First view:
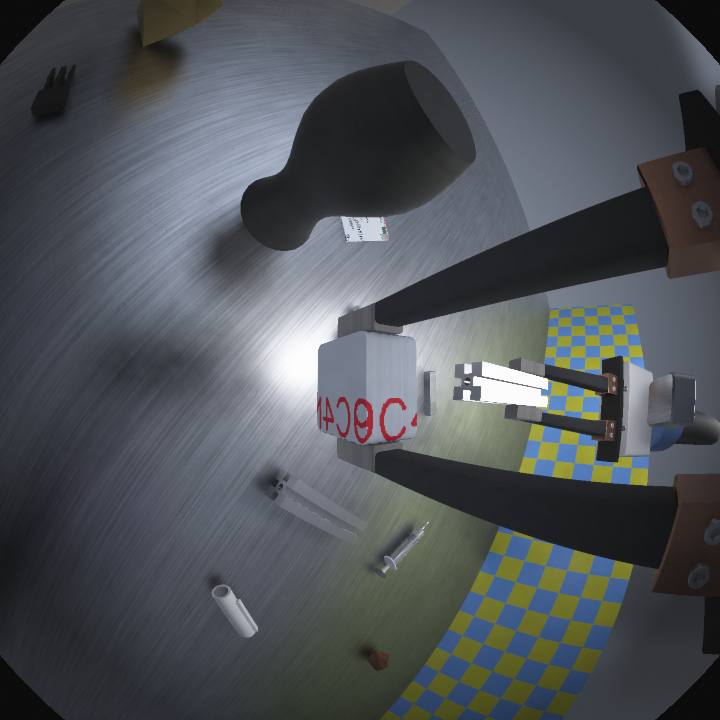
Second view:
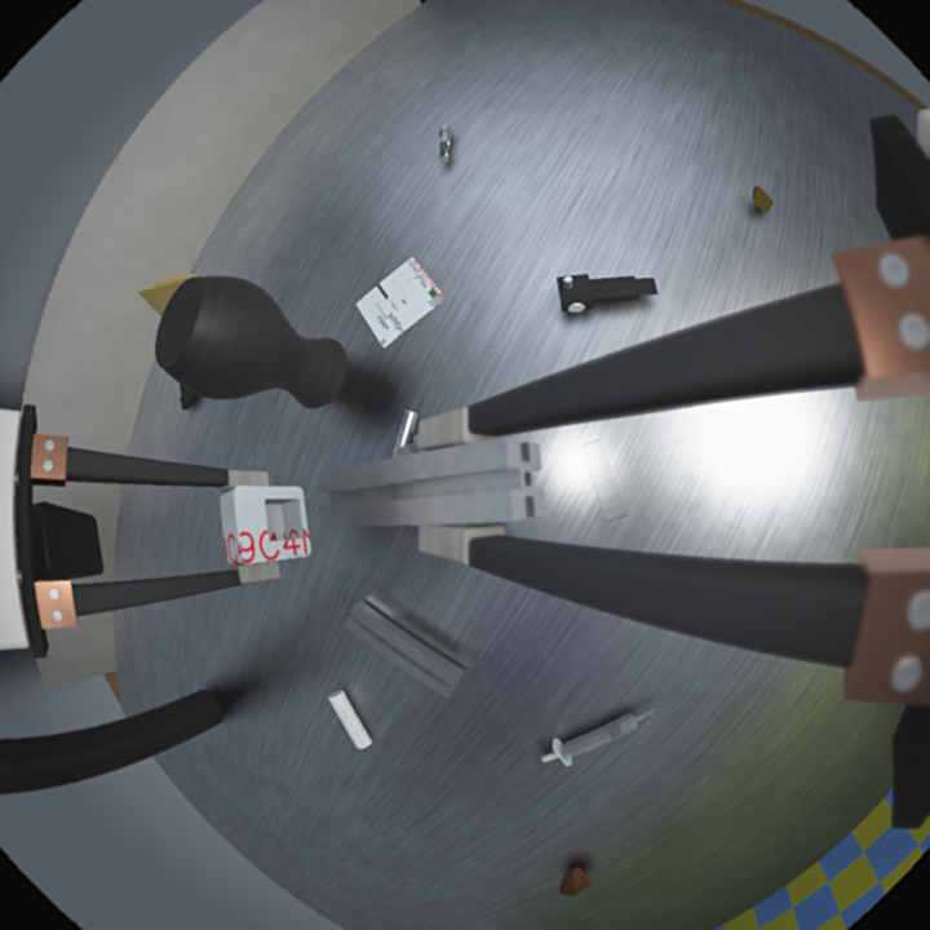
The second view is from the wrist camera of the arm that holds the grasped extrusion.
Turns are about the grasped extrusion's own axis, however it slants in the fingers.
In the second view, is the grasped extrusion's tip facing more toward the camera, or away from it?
Away
